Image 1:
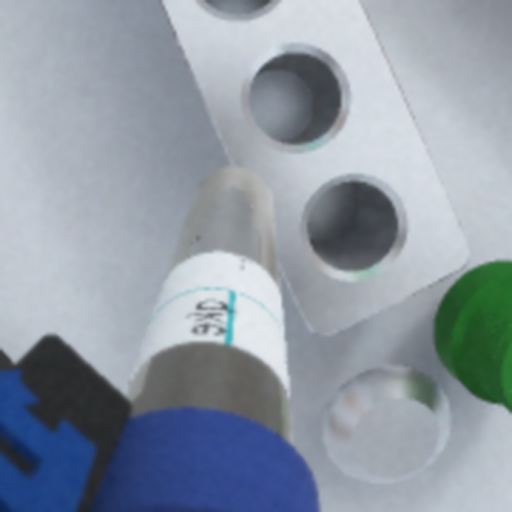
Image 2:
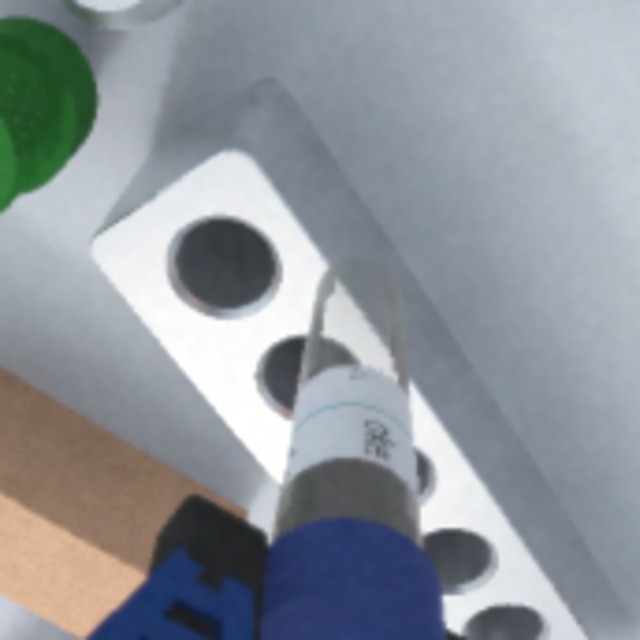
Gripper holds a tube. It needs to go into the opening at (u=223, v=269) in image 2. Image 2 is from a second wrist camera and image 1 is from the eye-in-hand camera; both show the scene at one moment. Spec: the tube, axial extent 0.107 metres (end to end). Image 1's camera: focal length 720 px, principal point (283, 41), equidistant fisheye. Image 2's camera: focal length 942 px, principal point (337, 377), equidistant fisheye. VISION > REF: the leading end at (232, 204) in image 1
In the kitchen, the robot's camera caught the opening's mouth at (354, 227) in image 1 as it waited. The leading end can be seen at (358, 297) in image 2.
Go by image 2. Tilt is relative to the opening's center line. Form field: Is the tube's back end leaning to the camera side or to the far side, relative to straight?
The back end leans 10° to the camera side.
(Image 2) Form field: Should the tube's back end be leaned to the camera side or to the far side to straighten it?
The back end should be leaned 10° to the far side.
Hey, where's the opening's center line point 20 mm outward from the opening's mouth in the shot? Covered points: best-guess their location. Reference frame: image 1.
(374, 241)
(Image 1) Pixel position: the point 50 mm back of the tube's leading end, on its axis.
(221, 300)
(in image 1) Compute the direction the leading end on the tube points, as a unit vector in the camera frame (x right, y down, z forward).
[-0.03, -0.05, 1.00]
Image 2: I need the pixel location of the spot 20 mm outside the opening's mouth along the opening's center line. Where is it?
(204, 319)
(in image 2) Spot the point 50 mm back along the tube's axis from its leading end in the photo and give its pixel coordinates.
(353, 410)
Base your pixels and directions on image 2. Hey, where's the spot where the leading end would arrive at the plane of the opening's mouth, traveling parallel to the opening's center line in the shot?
(359, 282)
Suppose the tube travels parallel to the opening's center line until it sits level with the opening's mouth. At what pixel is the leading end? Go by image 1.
(232, 201)
